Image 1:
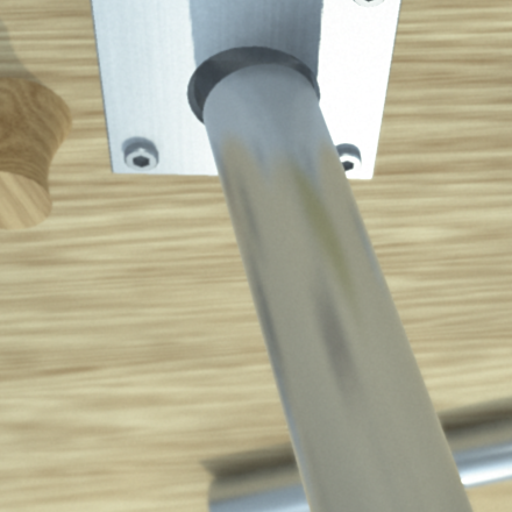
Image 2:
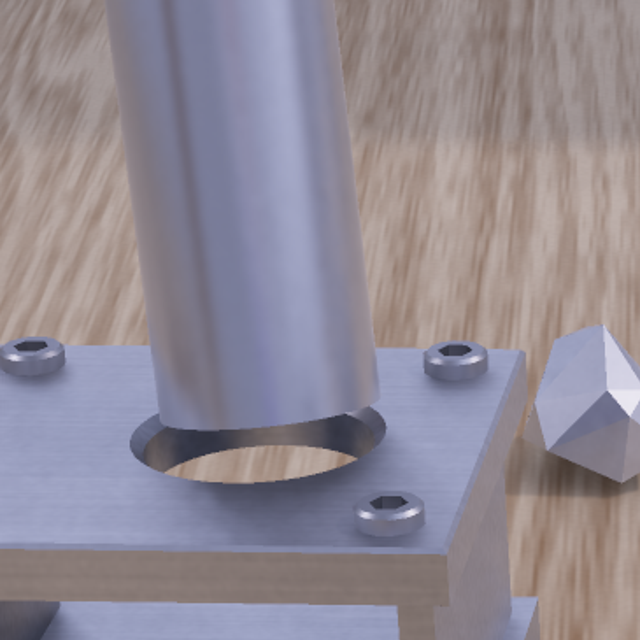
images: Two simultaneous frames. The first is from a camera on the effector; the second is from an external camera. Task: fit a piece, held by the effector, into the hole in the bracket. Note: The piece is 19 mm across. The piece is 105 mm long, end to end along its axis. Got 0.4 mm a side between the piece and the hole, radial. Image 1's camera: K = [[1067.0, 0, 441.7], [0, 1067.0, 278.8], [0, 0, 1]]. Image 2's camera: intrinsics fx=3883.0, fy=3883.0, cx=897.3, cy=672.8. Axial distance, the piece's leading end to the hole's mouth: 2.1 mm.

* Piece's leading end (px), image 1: [260, 110]
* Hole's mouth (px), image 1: [254, 96]
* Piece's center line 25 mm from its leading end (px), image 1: [295, 216]
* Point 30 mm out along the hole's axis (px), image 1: [257, 238]
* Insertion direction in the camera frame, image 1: [-0.12, -0.81, 0.58]
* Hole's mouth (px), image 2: [258, 434]
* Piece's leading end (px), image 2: [270, 408]
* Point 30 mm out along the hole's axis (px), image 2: [230, 98]
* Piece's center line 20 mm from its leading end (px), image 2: [241, 176]
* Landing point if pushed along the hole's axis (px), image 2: [272, 430]
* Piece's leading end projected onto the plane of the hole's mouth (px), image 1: [260, 101]
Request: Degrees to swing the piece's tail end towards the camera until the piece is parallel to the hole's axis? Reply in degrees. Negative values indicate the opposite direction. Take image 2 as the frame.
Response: +11.6
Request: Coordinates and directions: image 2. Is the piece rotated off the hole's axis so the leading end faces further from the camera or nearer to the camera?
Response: Nearer
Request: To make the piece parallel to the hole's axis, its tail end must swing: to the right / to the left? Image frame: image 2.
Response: Right
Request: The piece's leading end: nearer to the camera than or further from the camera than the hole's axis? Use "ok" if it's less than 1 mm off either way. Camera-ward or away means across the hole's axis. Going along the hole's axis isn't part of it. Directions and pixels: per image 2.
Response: ok
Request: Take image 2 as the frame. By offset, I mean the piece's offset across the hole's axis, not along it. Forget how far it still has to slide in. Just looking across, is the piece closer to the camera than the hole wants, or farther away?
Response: farther away
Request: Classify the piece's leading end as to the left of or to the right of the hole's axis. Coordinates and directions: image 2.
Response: Right
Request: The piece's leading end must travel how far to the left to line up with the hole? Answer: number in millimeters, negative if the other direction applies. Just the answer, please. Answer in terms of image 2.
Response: +1
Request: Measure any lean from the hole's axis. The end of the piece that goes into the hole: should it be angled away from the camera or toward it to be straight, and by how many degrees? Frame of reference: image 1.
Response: Toward the camera, 4.6°
